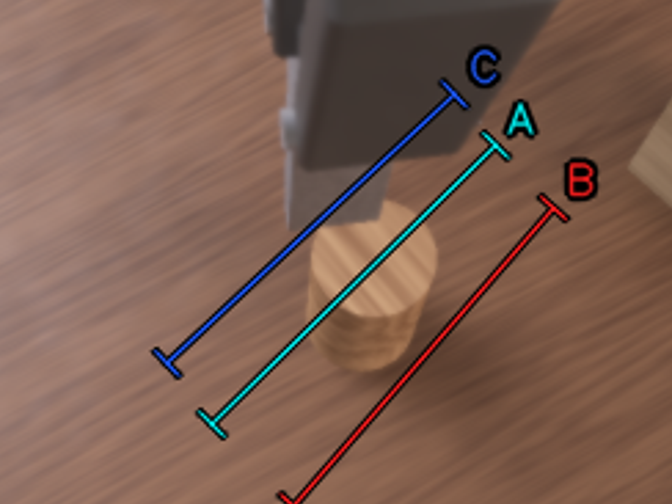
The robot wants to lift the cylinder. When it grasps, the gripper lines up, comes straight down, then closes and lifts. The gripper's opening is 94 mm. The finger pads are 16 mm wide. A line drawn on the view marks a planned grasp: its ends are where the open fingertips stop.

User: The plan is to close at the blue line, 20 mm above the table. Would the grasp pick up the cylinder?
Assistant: No.
